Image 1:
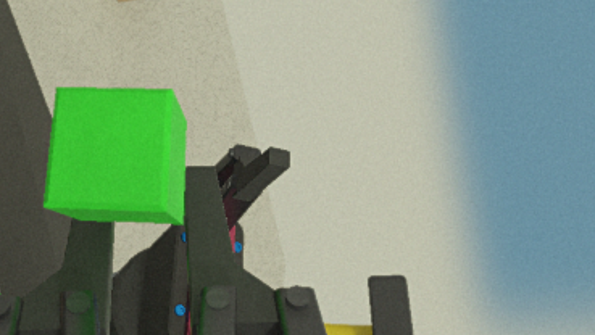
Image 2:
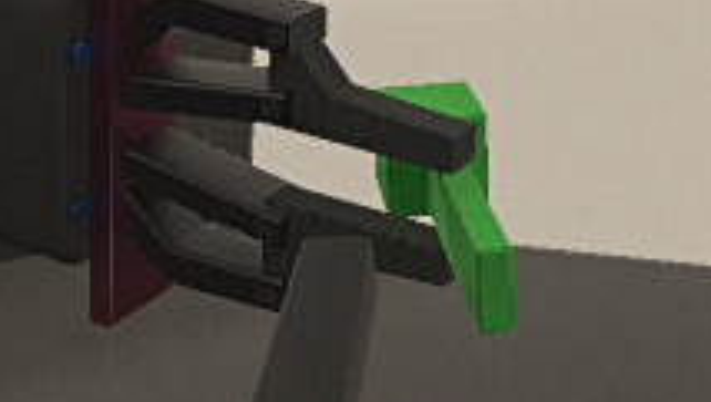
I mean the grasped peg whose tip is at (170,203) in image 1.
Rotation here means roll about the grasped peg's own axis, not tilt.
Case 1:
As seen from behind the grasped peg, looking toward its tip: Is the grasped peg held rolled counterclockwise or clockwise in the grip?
Clockwise
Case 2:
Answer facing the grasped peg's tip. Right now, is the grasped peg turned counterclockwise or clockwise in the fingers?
Counterclockwise
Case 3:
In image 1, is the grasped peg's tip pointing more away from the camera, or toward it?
Away
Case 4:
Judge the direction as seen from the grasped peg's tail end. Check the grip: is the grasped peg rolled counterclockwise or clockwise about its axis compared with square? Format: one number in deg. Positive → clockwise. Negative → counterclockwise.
5
